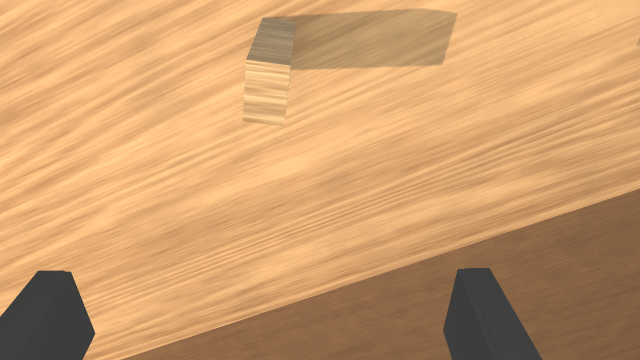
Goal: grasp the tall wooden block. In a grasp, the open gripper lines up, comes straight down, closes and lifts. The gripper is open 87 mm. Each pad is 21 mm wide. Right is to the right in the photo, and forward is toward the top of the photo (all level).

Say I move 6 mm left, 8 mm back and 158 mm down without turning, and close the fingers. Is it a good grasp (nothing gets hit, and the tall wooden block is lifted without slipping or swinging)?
Yes

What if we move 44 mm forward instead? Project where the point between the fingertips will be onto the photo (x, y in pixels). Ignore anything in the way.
(253, 134)

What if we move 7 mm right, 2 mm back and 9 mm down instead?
(299, 281)

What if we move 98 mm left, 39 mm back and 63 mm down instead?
(41, 251)

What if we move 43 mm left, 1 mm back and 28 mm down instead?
(128, 231)

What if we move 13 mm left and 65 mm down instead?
(246, 164)

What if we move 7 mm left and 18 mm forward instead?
(232, 246)

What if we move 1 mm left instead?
(262, 302)

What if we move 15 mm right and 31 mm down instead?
(327, 222)
